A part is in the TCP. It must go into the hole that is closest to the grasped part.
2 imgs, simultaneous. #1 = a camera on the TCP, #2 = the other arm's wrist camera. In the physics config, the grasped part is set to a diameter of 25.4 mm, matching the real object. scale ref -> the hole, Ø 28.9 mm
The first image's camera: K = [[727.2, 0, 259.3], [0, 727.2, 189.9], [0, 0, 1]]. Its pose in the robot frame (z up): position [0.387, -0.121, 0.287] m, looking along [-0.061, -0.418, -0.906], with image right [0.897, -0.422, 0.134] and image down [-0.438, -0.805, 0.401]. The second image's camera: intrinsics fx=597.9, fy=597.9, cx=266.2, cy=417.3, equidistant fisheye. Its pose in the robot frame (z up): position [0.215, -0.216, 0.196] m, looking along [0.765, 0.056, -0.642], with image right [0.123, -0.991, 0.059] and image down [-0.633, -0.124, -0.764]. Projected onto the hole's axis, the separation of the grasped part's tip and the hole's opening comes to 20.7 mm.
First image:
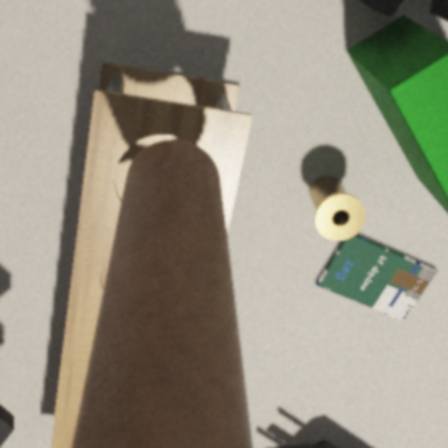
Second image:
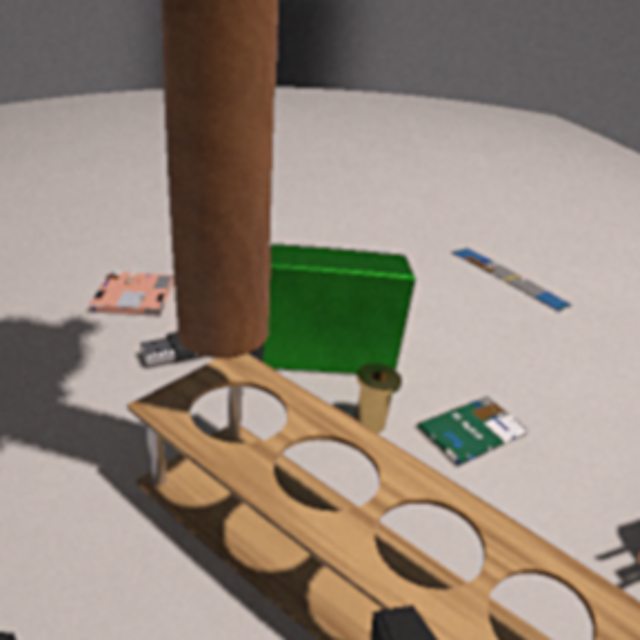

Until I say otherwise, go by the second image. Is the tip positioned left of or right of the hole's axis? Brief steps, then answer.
Tip at [222, 336], hole at [238, 410]
Gap along the axis ≈ 20.7 mm
Pushed straight in, it lands at [221, 394]
Its miss has a component of 17.6 px left
Scale that way ≈ 3.35 px/mm
Offset = 17.6 / 3.35 = 5.3 mm
Answer: left

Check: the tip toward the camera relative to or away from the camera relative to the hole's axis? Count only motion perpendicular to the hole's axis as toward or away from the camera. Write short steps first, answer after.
The second image: tip at [222, 336], hole at [238, 410]
The first image: tip at [173, 181], hole at [162, 180]
Let g be the gap along the axis, d the offset away from the second image's camera, and s the offset to the right in the second image
s ≈ -5.2 mm
In the second image it looks 20.6 mm out along the axis: 0.77 g + 0.63 d + 0.01 s = 20.6
In the first image it looks 0.2 mm out along the axis: 0.39 g - 0.53 d + 0.75 s = 0.2
Solving: g = 20.7 mm, d = 7.5 mm
Answer: away

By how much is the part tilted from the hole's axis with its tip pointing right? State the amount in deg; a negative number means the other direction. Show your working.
Tip at [222, 336]
50 mm back along its center line: [219, 165]
If it were straight, that would be at [227, 164]
The difference has a component of 7.6 px left
At about 4.16 px/mm, that's 7.6 / 4.16 = 1.8 mm
Its rear end leans asin(1.8 / 50) = 2° that way, so its tip points right
Answer: 2

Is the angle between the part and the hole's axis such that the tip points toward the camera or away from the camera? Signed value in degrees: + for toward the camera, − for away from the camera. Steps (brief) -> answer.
Tip at [222, 336]
50 mm back along its center line: [219, 165]
If it were straight, that would be at [227, 164]
The difference has a component of 1.4 px toward the camera
At about 1.12 px/mm, that's 1.4 / 1.12 = 1.2 mm
Its rear end leans asin(1.2 / 50) = 1° that way, so its tip points away from the camera
Answer: -1
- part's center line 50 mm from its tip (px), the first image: [170, 271]
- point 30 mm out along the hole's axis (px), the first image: [164, 225]
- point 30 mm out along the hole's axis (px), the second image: [242, 322]
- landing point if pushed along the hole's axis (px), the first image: [171, 153]

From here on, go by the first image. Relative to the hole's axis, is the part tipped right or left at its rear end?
left
